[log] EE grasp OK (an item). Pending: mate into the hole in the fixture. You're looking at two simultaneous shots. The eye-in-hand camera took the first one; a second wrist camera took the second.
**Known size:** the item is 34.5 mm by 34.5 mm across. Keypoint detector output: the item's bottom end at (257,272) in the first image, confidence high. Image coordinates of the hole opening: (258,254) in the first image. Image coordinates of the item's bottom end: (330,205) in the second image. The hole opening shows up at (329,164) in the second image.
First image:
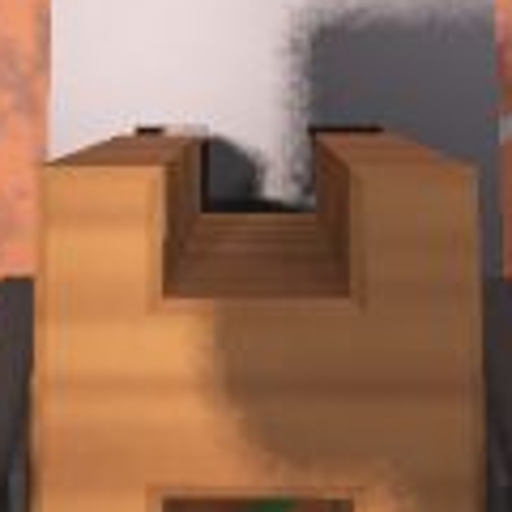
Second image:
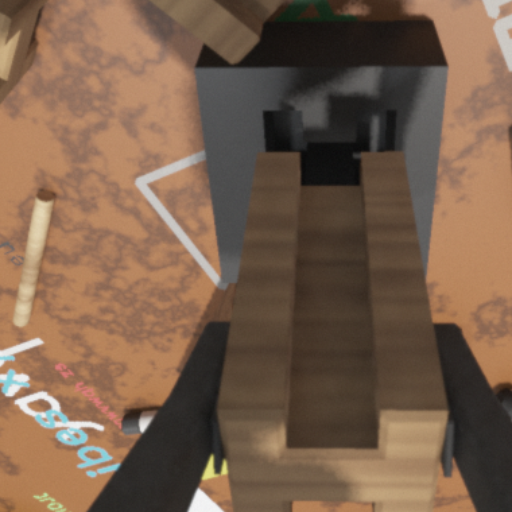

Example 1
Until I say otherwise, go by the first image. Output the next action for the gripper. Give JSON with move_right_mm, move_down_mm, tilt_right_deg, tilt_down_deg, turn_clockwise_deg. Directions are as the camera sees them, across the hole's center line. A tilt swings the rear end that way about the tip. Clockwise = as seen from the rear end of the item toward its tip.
{"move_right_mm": 0.1, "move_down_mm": 0.0, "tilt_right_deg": 0, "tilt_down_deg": 0, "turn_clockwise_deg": 0}
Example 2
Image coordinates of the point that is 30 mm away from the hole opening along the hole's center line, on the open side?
(259,286)
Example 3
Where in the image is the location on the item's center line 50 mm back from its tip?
(257,349)
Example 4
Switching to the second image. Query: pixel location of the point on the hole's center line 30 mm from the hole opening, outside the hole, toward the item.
(330,239)
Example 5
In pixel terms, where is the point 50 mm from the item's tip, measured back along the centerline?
(331,376)
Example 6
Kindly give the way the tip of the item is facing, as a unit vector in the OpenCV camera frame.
[0.02, -0.54, 0.84]
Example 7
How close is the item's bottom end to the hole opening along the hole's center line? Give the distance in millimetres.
17.6 mm
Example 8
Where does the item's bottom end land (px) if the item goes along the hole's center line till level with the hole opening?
(330,164)
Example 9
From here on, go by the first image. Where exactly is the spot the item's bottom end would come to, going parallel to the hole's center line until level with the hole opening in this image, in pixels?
(257,254)
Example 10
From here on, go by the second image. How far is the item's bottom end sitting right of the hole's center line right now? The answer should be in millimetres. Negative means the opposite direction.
0.1
